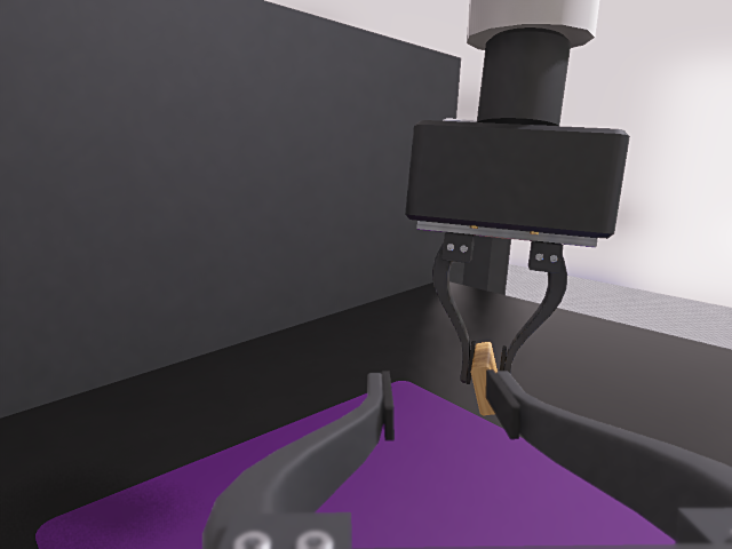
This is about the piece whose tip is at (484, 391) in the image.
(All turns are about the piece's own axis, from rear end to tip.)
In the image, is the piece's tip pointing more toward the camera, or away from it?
toward
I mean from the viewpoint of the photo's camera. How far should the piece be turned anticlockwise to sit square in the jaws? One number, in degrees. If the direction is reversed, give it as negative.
-19
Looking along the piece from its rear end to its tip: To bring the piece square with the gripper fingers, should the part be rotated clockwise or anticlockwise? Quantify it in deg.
anticlockwise, 19°
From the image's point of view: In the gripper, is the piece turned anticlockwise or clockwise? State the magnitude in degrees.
anticlockwise, 19°
